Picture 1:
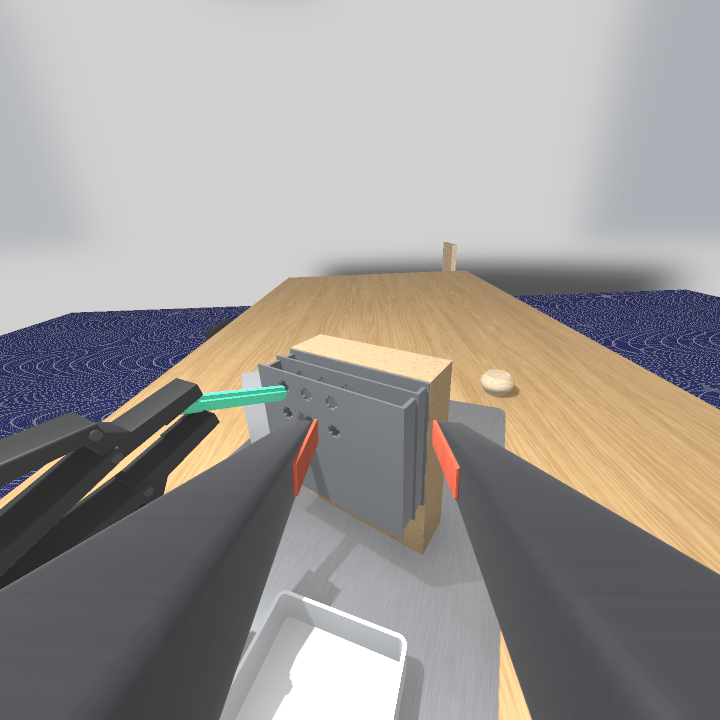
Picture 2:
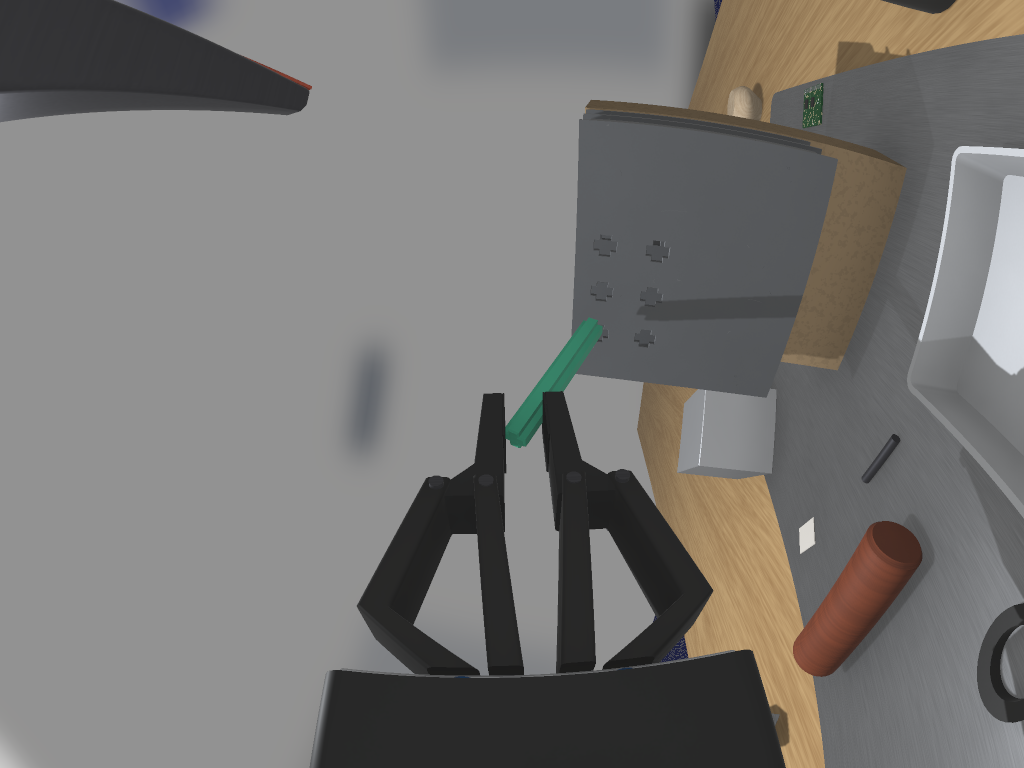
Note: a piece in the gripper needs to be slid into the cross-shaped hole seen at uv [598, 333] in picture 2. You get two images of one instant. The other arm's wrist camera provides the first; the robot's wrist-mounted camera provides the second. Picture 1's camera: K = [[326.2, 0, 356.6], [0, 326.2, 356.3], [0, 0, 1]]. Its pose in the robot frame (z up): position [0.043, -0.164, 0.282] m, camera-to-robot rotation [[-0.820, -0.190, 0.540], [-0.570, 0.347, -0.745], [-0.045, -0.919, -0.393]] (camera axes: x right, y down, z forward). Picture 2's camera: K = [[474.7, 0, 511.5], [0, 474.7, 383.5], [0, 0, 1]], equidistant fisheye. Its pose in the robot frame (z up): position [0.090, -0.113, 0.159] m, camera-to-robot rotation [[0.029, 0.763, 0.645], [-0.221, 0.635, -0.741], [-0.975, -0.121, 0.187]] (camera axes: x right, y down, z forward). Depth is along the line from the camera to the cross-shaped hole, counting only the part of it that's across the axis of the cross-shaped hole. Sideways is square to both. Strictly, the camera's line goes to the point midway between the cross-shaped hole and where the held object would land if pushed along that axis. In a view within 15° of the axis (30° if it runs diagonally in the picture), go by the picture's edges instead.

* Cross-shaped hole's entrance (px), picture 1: [283, 386]
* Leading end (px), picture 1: [283, 392]
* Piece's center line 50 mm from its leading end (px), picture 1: [217, 400]
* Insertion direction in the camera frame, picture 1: [0.57, -0.35, 0.74]
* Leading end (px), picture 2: [593, 326]
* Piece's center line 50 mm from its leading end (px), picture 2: [544, 396]
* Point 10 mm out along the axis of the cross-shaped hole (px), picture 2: [596, 344]
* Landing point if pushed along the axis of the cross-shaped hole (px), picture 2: [595, 315]
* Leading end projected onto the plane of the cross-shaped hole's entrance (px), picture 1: [292, 387]

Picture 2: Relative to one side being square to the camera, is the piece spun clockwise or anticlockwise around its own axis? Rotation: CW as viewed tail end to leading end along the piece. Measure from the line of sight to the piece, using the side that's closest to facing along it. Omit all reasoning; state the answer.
Anticlockwise

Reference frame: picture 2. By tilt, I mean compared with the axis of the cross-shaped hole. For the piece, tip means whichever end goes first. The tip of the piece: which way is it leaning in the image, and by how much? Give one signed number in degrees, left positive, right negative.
-18°

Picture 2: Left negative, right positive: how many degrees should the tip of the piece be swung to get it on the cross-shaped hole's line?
-18°

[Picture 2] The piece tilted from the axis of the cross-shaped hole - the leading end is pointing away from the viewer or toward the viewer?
Toward

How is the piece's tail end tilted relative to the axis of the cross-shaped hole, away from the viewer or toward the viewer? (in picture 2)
Away

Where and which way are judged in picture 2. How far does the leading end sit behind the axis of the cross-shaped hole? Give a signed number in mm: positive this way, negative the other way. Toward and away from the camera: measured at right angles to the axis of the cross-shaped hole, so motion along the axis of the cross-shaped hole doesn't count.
-10

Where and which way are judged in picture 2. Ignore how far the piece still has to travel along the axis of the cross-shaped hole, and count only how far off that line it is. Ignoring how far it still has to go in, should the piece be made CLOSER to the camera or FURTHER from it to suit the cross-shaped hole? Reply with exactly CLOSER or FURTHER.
FURTHER

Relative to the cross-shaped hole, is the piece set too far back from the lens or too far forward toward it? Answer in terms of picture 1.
Too far forward toward the lens, 10 mm.

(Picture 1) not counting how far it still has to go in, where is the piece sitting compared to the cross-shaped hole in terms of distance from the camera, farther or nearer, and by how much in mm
nearer, 10 mm
